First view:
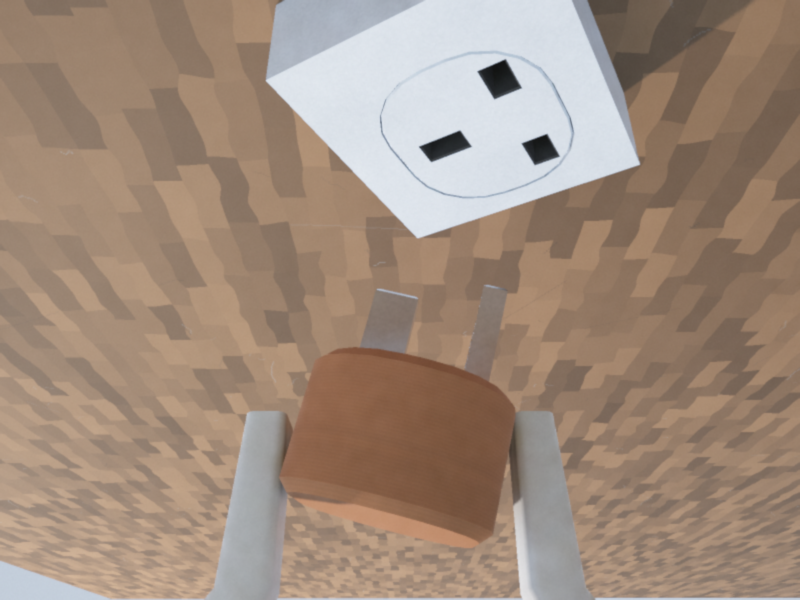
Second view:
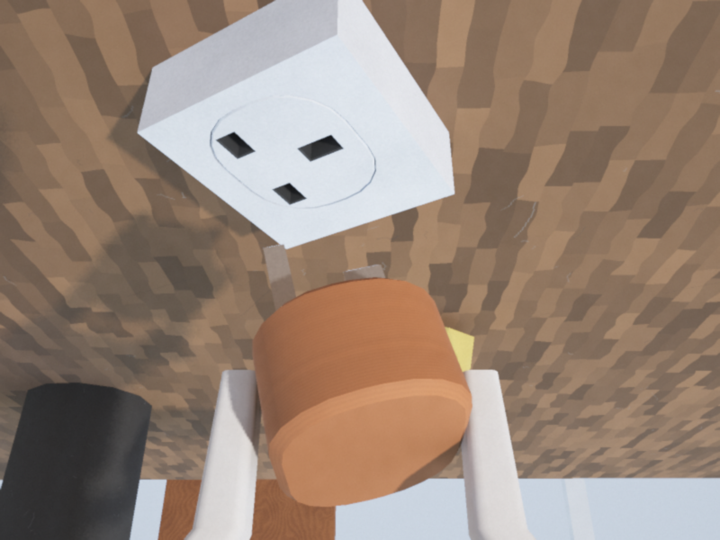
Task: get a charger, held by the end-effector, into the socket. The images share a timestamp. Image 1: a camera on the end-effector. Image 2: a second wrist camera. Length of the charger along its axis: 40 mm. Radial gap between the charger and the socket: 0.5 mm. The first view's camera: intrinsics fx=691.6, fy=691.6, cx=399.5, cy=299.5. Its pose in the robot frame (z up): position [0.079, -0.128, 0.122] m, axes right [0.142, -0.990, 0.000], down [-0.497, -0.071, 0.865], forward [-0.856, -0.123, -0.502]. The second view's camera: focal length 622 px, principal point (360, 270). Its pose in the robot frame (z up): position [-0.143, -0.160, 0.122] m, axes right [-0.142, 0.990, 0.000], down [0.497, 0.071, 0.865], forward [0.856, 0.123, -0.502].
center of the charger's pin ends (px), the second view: (326, 279)
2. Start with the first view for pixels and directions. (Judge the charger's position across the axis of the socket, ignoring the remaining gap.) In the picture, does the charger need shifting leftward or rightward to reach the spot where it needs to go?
It needs shifting rightward.
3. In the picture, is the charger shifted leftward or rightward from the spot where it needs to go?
It's shifted leftward.
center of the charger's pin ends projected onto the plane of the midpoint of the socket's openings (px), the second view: (331, 143)
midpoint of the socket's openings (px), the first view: (478, 134)
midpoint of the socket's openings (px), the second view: (294, 158)
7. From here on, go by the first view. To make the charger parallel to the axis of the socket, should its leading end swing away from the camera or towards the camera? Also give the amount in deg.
away, 7°
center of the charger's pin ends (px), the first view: (437, 304)
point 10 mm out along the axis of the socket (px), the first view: (480, 171)
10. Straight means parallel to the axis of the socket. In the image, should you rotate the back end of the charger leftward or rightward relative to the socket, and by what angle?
Rightward, 15°
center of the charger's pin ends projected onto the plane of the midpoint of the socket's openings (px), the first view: (432, 152)
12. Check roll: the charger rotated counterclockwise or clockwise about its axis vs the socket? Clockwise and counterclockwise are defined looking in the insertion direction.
clockwise
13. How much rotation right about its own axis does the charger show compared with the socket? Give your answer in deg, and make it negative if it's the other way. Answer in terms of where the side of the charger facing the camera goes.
30
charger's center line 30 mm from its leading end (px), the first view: (397, 464)
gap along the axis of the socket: 37.2 mm
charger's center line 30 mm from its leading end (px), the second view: (362, 408)
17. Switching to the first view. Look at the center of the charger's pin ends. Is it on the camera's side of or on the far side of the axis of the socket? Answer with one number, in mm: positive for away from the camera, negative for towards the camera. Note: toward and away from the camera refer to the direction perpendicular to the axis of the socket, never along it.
4.5
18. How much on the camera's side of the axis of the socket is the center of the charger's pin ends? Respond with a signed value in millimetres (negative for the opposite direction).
-4.5
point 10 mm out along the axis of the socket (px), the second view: (292, 191)
